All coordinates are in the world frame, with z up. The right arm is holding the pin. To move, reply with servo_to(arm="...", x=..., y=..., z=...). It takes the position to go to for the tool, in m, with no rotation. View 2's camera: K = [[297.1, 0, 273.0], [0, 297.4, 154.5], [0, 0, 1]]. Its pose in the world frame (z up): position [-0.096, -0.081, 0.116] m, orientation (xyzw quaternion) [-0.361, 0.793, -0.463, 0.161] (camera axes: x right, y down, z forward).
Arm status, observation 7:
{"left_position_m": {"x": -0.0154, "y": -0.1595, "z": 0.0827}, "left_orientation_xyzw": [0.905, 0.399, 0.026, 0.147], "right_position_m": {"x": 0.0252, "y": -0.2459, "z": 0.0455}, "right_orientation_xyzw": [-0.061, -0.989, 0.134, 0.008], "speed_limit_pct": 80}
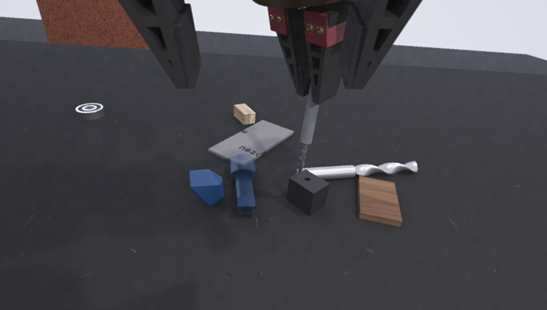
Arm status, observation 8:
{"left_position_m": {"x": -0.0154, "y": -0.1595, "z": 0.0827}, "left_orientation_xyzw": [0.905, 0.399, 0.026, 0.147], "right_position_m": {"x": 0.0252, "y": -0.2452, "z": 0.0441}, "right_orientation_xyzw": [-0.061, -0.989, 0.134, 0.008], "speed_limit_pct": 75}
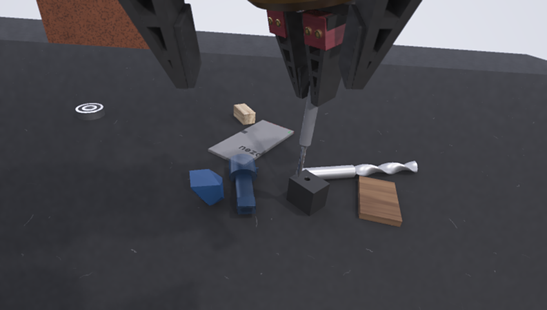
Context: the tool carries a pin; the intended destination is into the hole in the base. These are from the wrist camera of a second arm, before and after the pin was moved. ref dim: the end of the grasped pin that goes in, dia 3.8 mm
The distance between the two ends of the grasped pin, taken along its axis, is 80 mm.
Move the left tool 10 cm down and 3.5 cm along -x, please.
servo_to(arm="left", x=-0.0504, y=-0.1595, z=-0.0173)
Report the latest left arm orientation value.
[0.905, 0.399, 0.026, 0.147]
